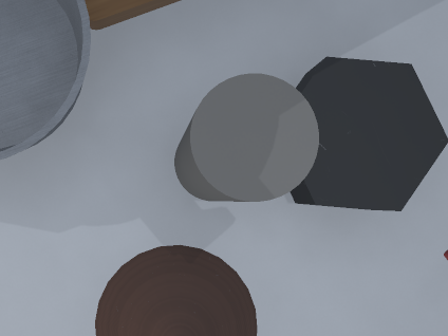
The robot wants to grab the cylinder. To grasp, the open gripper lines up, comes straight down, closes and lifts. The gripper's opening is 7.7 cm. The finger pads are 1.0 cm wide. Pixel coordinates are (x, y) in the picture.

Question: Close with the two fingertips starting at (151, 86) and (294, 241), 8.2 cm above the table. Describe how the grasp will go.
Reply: It's held firmly, and lifts cleanly.
